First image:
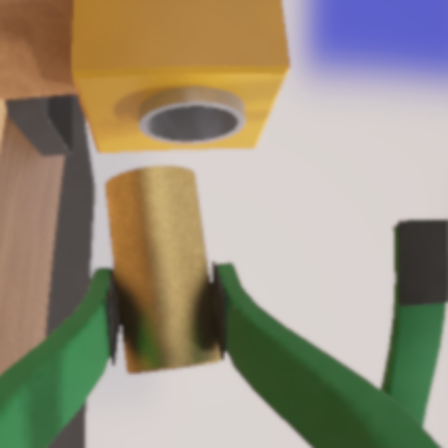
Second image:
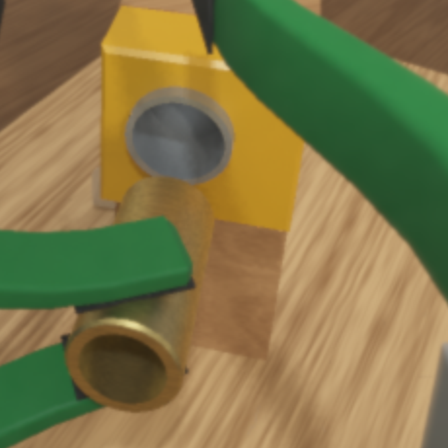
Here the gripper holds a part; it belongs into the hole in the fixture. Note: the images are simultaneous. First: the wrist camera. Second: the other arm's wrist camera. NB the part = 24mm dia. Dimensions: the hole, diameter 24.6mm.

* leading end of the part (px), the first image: (150, 181)
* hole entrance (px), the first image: (192, 124)
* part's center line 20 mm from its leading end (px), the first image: (159, 255)
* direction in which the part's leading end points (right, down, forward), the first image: [-0.13, -0.99, 0.05]
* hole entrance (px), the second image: (177, 142)
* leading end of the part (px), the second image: (166, 216)
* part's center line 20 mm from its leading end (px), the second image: (151, 270)
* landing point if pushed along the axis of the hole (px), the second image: (177, 177)
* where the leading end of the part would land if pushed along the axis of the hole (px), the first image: (148, 127)

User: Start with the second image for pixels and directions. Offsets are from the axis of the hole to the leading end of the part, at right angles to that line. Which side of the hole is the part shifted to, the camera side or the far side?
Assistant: The far side, 11.4 mm.

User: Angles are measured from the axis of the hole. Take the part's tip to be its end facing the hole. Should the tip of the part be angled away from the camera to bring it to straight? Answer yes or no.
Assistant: no
